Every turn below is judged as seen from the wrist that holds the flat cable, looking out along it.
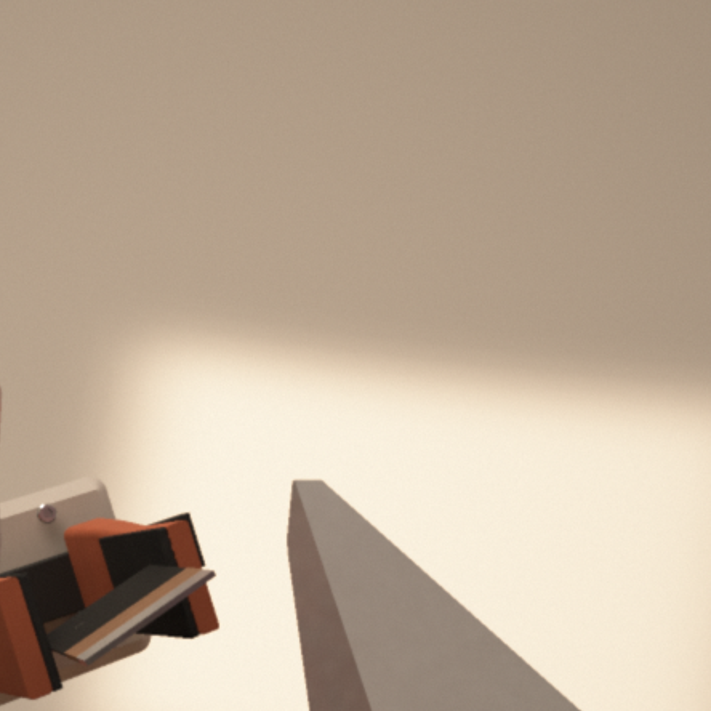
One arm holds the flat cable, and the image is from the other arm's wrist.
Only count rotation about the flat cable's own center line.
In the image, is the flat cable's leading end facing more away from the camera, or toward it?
Toward
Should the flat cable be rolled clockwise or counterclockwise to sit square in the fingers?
Counterclockwise
